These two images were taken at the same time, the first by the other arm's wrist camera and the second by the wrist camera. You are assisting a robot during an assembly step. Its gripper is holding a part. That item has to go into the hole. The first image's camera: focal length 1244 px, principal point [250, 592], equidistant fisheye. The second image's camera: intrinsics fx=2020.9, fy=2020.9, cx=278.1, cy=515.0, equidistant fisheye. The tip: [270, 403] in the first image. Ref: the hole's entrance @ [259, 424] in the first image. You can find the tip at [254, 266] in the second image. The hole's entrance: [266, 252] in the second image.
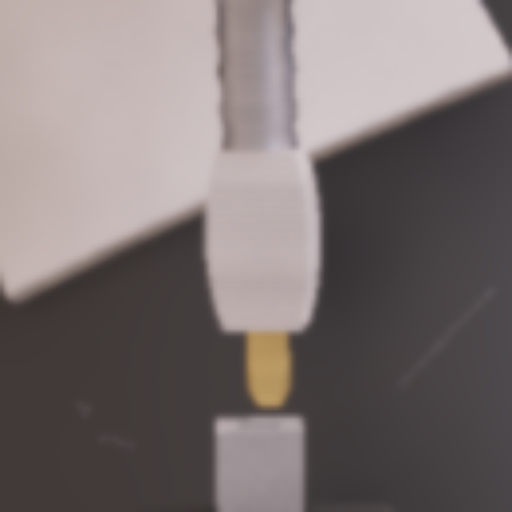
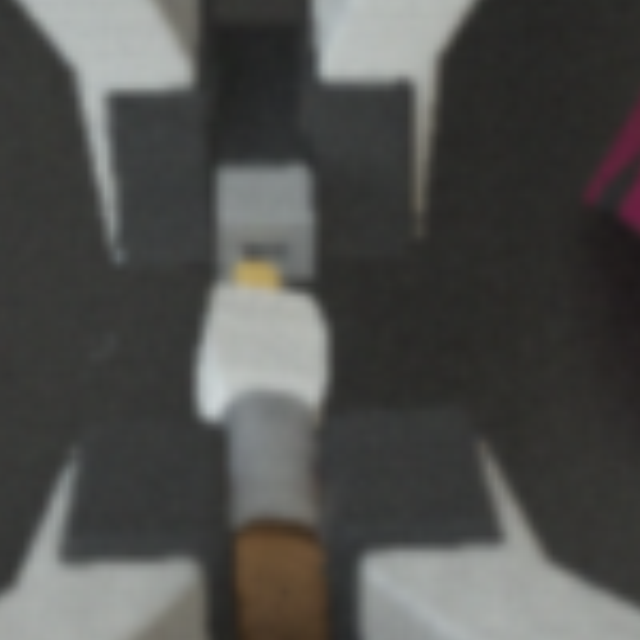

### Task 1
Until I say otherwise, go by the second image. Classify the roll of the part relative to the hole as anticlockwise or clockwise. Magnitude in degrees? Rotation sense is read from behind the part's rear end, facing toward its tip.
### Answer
Can't tell exactly from this view: probably between 18° clockwise and 24° anticlockwise. I'd look again from closer, or from another side.
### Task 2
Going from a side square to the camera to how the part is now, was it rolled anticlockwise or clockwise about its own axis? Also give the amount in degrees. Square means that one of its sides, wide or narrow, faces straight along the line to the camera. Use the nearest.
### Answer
Can't tell exactly from this view: probably between 35° clockwise and 8° anticlockwise. I'd look again from closer, or from another side.
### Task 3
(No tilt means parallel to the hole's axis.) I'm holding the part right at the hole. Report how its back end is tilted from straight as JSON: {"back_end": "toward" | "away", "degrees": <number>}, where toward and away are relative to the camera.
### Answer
{"back_end": "toward", "degrees": 7}
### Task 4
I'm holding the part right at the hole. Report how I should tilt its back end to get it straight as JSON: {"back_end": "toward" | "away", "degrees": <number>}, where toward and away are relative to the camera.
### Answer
{"back_end": "away", "degrees": 7}
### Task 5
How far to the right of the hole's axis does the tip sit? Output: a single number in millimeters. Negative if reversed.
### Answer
-1.0
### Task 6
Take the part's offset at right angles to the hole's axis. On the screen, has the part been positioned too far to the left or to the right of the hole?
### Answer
It has been positioned too far to the left.
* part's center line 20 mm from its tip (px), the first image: [261, 184]
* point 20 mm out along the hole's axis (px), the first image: [255, 203]
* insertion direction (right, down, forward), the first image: [0.02, 0.94, 0.35]
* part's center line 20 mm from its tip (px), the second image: [264, 398]
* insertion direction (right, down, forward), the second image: [-0.03, -0.67, 0.74]
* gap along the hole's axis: 1.9 mm
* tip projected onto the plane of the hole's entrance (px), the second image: [253, 253]
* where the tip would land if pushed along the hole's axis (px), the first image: [270, 424]
